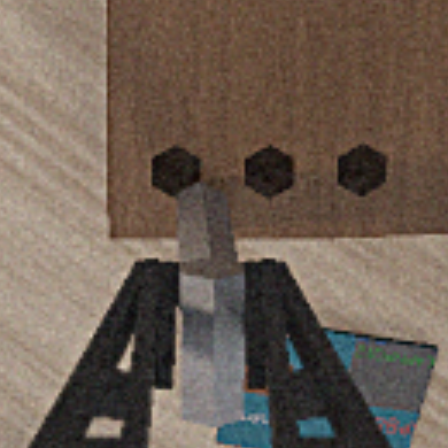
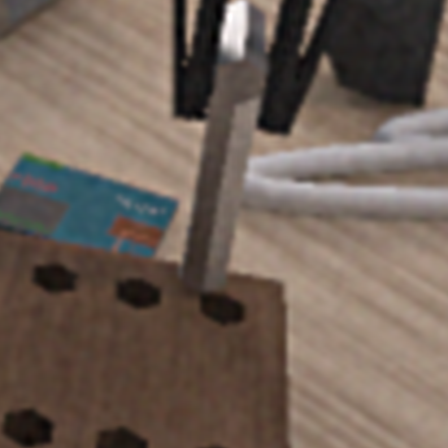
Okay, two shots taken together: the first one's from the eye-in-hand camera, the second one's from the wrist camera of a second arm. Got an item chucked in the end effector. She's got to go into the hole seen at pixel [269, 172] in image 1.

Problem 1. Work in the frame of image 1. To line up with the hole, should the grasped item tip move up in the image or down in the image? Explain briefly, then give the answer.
Leading end at (201, 206), hole at (269, 172)
Gap along the axis ≈ 1.3 mm
Pushed straight in, it lands at (201, 204)
Its miss has a component of 31.6 px down in the image
Scale that way ≈ 6.74 px/mm
Offset = 31.6 / 6.74 = 4.7 mm
Final answer: Up
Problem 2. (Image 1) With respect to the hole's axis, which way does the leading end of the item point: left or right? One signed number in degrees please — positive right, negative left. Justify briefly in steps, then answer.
Leading end at (201, 206)
30 mm back along its center line: (208, 274)
If it were straight, that would be at (199, 274)
The difference has a component of 9.5 px right
At about 8.75 px/mm, that's 9.5 / 8.75 = 1.1 mm
Its back end leans asin(1.1 / 30) = 2° that way, so its leading end points left
Final answer: -2
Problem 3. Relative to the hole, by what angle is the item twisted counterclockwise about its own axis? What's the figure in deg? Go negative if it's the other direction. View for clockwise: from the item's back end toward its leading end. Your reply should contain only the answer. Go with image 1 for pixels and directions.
0
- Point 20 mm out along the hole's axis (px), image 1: (277, 210)
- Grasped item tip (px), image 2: (202, 279)
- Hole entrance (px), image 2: (137, 293)
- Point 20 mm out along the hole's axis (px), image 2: (158, 190)
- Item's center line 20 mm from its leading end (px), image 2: (220, 176)
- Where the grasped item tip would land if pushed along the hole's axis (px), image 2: (200, 285)
